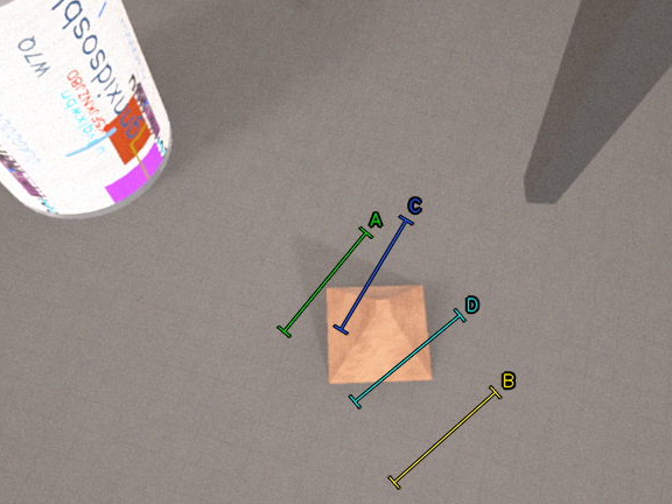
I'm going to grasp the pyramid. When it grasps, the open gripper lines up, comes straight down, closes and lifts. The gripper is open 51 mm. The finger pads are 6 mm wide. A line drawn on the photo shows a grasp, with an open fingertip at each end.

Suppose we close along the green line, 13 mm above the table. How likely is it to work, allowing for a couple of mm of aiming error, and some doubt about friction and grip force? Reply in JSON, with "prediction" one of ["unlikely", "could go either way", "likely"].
{"prediction": "unlikely"}
